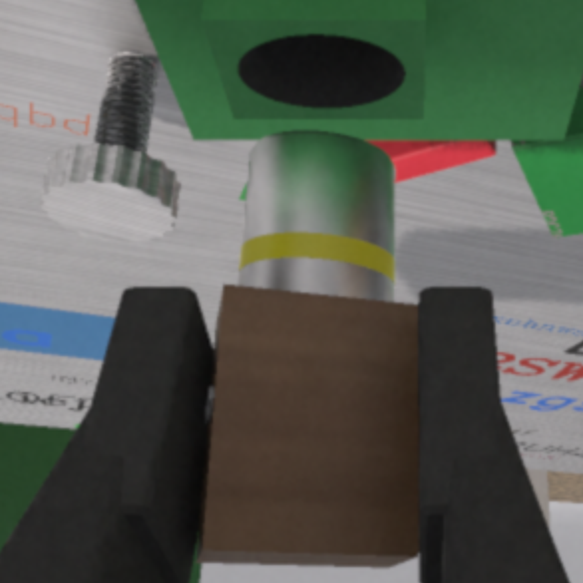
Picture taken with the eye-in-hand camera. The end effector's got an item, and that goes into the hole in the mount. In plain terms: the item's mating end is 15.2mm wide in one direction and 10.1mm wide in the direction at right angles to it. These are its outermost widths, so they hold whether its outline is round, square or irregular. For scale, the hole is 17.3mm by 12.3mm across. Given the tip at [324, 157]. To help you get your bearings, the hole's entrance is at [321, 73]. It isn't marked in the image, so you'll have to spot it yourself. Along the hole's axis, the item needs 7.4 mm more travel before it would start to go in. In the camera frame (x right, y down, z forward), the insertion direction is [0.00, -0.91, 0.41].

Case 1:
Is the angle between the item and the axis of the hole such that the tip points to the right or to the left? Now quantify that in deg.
0 degrees
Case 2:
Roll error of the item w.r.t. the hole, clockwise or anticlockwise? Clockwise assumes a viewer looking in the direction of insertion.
clockwise
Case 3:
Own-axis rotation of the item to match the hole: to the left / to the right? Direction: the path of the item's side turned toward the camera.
left
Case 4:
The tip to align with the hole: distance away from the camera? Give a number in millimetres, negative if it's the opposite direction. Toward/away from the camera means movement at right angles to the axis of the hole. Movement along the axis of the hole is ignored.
-4.2
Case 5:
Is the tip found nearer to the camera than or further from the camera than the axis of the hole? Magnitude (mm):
further, 4.2 mm
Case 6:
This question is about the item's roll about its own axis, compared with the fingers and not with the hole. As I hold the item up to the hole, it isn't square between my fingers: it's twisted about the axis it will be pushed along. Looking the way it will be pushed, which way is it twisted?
Clockwise
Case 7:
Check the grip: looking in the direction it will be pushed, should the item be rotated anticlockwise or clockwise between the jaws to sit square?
It should be rotated anticlockwise between the jaws.
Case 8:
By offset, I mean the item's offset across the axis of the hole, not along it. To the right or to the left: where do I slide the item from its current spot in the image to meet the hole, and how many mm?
To the left, 0.7 mm
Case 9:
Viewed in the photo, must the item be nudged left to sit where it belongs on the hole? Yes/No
Yes
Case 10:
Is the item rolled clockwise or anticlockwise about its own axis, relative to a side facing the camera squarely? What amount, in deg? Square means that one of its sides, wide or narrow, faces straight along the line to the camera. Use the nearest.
clockwise, 9 degrees
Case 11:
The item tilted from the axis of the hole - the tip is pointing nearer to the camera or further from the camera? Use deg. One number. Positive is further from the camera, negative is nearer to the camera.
0
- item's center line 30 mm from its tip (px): [309, 444]
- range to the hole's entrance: 9.1 cm
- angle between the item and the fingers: 16 degrees
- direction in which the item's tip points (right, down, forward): [0.00, -0.91, 0.41]
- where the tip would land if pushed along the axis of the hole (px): [326, 98]
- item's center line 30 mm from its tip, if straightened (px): [309, 444]
